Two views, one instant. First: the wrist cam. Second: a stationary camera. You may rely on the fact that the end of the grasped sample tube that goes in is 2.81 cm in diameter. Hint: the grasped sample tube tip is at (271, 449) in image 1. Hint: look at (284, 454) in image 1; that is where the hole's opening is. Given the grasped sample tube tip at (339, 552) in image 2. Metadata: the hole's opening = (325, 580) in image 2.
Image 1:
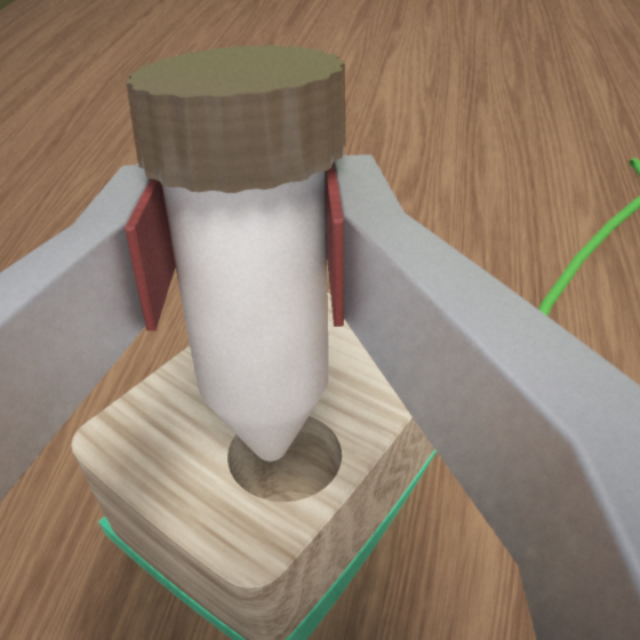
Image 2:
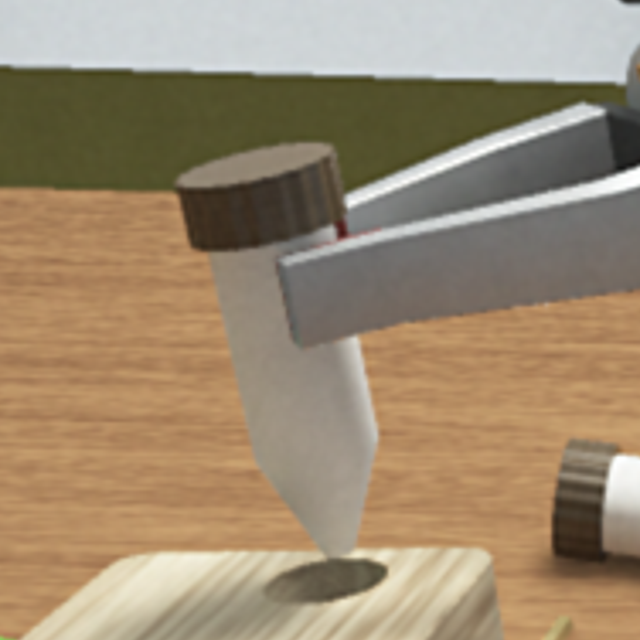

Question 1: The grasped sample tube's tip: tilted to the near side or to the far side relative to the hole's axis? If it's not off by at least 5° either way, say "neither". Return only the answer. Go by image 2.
neither
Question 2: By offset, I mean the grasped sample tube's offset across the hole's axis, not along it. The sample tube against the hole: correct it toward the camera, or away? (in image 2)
away
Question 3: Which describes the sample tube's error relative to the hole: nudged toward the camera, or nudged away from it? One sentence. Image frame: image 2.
It's nudged toward the camera.
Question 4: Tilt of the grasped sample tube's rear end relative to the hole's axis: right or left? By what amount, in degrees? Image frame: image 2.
Left, 2°
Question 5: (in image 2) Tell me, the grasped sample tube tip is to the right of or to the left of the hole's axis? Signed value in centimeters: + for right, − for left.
0.42
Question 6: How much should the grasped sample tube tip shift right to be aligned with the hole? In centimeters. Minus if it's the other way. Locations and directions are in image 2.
-0.42
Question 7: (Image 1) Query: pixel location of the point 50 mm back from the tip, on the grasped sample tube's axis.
(253, 279)
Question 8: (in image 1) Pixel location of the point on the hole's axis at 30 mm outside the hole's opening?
(277, 373)
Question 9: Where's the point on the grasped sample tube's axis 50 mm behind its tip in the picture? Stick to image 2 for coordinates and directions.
(293, 343)
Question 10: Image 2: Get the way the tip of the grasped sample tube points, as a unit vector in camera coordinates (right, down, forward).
[0.21, 0.93, 0.30]
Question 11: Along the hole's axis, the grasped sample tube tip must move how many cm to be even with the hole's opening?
0.69 cm
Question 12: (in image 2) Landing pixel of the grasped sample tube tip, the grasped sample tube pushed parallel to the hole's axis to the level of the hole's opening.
(344, 580)
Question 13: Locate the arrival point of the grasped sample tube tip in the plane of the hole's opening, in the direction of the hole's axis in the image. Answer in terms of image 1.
(272, 466)
